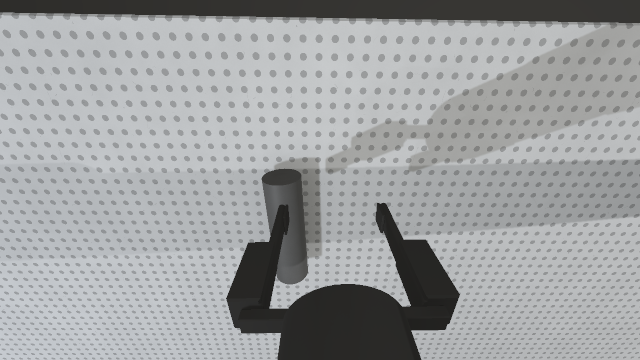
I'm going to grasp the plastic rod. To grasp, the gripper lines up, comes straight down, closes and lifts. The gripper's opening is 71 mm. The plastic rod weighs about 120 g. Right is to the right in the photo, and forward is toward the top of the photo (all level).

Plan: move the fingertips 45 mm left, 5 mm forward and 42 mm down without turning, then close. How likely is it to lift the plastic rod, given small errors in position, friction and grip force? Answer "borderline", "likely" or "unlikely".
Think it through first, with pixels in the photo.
Open fingertips: (246, 183) and (320, 182)
Their height above the table: 15 mm
Way in: clear.
The fingers overlap it by 22 mm from their tips.
Width at the pads: 36 mm
Once gripped, the pads press on it head-on.
Weight: about 120 g
Center of mass: (287, 229), 52 mm horizontally from the middle of where it's gripped
The pads can hold that.
Answer: likely
